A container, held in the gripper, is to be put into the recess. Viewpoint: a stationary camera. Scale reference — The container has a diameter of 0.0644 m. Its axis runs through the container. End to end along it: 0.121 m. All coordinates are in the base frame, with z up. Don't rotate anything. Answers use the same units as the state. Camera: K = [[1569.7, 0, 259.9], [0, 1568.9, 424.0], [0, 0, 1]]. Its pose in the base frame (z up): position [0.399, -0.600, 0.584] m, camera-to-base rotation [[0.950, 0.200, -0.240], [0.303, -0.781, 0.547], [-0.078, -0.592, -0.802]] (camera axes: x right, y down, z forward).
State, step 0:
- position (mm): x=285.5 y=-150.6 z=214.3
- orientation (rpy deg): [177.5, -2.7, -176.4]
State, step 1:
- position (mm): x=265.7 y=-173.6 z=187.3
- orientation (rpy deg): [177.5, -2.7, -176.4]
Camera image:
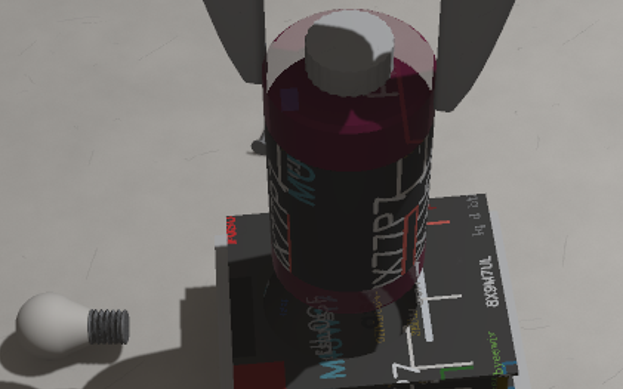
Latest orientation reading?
[177.5, -2.7, -176.4]

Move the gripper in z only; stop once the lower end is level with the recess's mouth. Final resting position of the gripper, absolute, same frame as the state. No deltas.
x=265.7 y=-173.6 z=161.6

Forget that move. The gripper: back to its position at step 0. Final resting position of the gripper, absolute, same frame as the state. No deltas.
x=285.5 y=-150.6 z=214.3

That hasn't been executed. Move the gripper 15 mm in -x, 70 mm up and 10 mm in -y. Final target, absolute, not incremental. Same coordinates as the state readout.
x=250.7 y=-183.6 z=257.3
